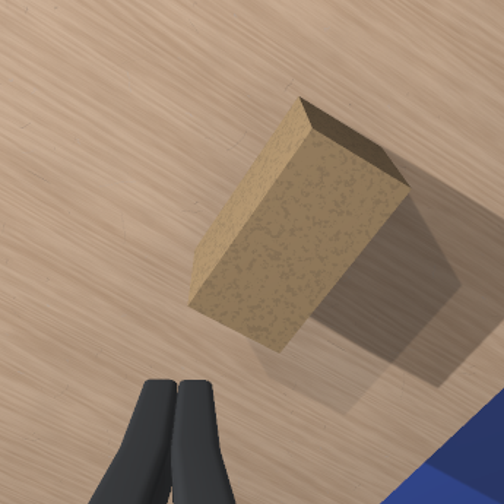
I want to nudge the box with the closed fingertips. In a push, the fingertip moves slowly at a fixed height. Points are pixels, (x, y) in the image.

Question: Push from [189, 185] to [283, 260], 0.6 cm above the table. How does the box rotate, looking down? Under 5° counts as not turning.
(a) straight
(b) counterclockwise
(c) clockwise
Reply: b
